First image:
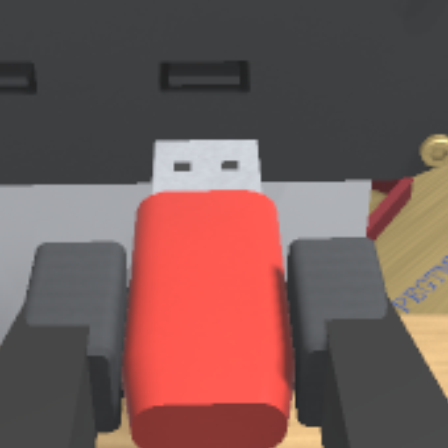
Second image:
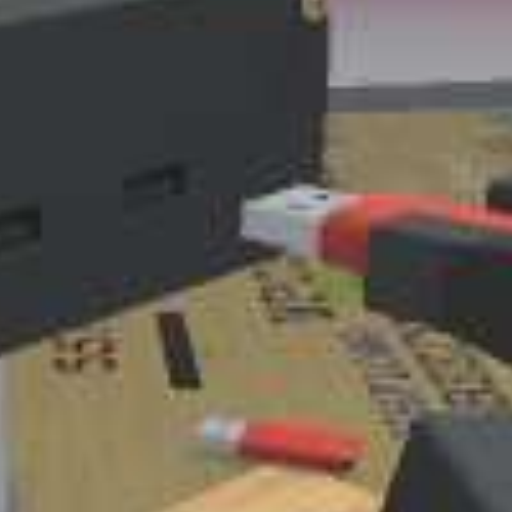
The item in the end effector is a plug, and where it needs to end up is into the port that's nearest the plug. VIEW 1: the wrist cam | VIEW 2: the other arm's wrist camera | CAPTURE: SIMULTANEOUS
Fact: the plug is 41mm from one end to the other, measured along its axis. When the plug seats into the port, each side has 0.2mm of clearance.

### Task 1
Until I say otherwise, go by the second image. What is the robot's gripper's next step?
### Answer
It's lined up and straight, so push it straight in.

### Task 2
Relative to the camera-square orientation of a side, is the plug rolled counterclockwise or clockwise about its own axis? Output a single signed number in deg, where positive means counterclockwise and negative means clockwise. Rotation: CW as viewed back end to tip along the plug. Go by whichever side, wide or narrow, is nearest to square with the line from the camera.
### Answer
19.6
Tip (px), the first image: (206, 155)
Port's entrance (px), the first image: (204, 77)
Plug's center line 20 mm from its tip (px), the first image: (207, 263)
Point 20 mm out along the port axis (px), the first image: (205, 159)
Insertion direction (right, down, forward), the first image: [-0.06, -0.56, 0.83]
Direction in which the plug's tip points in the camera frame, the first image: [-0.06, -0.56, 0.83]
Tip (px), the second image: (270, 210)
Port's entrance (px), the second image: (156, 186)
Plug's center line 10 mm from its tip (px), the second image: (338, 224)
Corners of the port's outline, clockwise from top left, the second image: (126, 178), (185, 160), (184, 193), (125, 212)
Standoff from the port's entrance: 19.0 mm
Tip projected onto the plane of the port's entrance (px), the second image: (156, 186)
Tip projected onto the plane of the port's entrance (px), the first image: (205, 77)
